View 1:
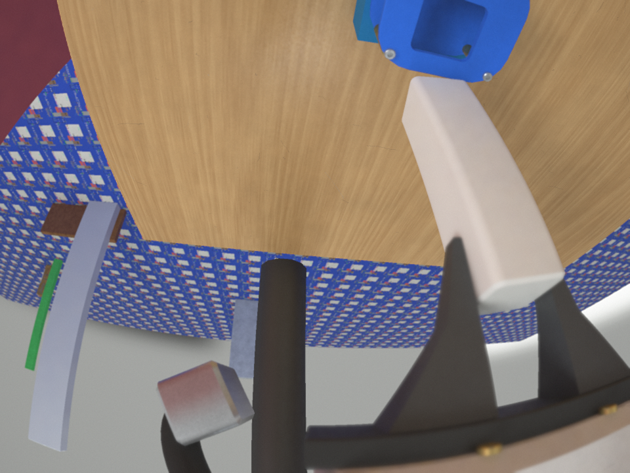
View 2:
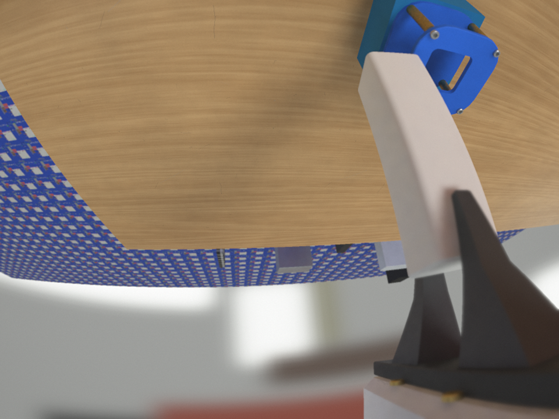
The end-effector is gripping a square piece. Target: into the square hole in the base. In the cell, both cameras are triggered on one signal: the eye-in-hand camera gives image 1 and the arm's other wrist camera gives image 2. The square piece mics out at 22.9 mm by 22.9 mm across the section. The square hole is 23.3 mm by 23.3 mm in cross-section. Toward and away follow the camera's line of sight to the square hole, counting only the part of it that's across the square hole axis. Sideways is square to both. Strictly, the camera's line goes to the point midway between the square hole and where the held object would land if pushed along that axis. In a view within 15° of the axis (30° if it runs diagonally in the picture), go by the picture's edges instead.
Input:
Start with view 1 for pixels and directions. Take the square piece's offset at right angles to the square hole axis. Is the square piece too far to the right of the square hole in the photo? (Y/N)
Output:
N
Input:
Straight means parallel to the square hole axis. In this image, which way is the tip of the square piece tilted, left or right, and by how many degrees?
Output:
Left, 3 degrees
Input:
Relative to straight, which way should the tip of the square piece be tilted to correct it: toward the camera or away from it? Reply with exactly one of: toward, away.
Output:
away
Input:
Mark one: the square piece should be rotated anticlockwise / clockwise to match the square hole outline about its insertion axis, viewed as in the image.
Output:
clockwise
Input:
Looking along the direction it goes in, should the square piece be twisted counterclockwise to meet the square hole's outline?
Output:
No.
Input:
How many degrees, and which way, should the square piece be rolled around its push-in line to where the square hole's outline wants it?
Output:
6° clockwise.
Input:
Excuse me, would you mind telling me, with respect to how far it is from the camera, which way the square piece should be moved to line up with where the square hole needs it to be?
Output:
Nearer the camera
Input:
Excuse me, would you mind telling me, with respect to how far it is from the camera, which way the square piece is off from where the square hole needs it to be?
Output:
Too far from the camera
